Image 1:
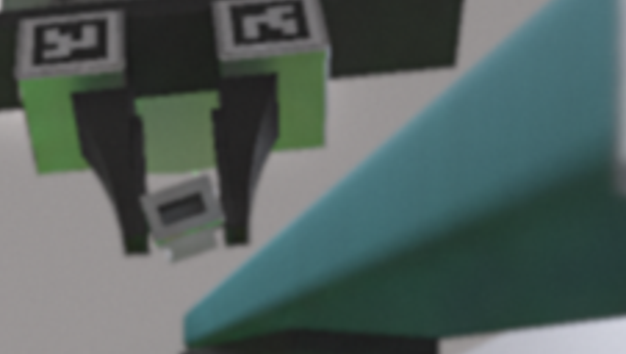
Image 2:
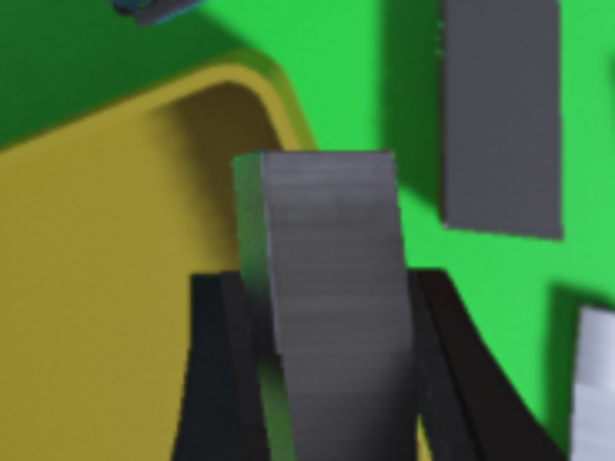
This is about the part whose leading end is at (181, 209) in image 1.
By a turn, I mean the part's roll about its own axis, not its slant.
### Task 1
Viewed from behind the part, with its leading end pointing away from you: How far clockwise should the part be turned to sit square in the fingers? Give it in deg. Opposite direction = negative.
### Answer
-14
